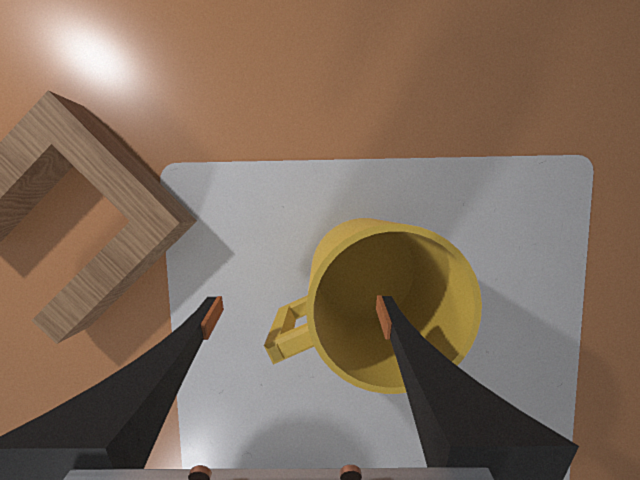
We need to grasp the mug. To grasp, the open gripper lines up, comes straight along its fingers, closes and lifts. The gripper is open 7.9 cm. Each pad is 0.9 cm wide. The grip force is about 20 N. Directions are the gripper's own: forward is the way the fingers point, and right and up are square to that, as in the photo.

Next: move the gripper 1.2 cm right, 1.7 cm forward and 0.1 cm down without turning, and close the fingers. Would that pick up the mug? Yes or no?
Yes

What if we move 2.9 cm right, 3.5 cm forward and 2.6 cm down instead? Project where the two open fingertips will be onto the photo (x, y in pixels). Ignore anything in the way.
(288, 305) and (407, 305)

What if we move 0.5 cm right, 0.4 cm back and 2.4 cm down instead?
(235, 345) and (383, 344)
